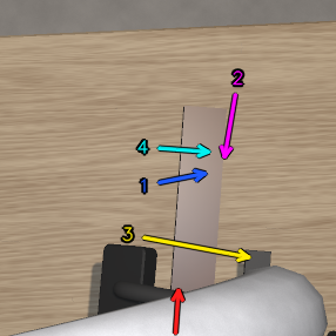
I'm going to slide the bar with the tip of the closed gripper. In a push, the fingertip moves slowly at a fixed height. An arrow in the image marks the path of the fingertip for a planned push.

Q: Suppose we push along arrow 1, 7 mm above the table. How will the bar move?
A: It slides, and turns clockwise by about 15° (seen from above).

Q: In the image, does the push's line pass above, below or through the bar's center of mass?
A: Above it

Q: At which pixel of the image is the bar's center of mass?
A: (197, 211)
